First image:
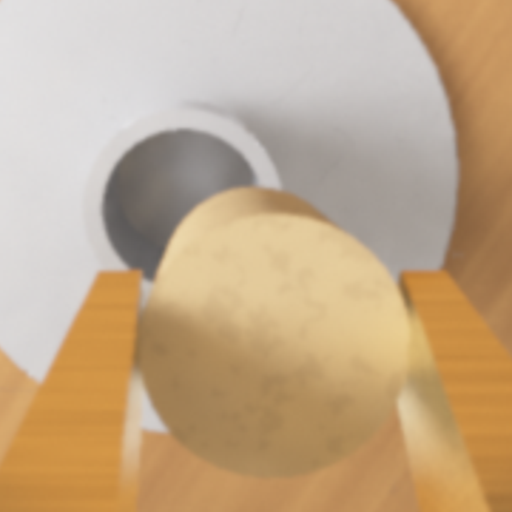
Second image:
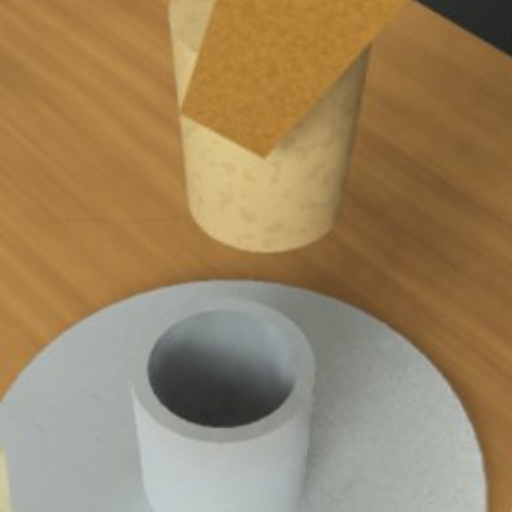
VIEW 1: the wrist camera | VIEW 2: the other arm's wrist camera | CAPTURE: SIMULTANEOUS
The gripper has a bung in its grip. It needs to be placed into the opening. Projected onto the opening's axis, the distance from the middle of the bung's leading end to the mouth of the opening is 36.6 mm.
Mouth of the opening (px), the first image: (182, 209)
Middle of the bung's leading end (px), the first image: (255, 278)
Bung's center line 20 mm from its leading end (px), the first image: (264, 311)
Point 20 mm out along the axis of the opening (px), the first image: (181, 227)
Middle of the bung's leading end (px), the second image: (265, 196)
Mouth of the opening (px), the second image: (222, 366)
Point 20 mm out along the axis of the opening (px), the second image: (221, 299)
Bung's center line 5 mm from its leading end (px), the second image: (266, 174)
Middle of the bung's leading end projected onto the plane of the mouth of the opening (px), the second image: (261, 329)
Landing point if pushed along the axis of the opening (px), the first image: (244, 235)
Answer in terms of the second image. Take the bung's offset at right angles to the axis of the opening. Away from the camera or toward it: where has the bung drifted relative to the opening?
Away from it
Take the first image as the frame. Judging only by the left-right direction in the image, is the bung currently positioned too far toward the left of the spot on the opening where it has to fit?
No
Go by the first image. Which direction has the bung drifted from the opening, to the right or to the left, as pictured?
It has drifted to the right.
